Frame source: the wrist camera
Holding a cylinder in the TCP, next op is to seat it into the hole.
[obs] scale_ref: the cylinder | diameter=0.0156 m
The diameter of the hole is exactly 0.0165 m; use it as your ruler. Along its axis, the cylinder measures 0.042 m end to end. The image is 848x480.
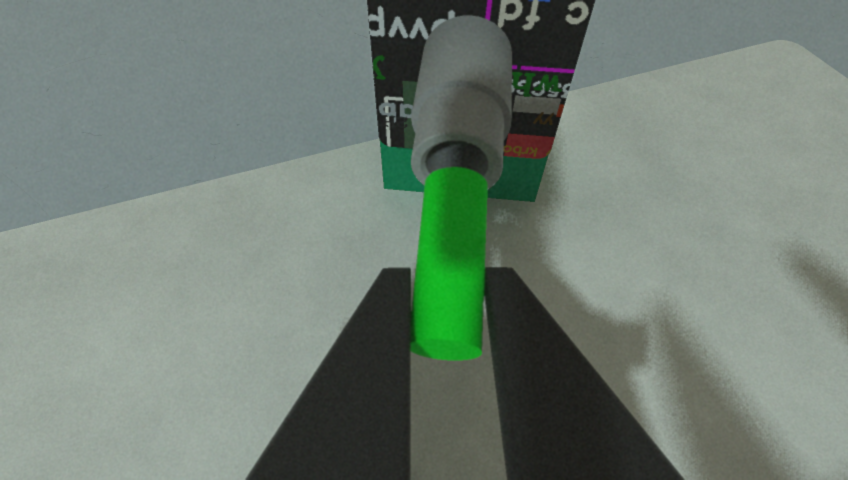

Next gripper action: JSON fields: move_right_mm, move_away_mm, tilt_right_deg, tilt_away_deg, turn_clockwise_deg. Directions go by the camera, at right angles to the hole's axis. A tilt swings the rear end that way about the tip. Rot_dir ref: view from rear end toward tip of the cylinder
{"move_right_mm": -0.4, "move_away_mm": 0.9, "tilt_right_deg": -1, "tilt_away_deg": -8, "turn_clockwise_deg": 0}
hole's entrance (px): [456, 167]
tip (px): [456, 186]
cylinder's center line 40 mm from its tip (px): [445, 343]
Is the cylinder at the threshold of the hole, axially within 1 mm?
no
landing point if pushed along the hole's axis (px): [458, 165]
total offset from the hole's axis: 0.10 cm
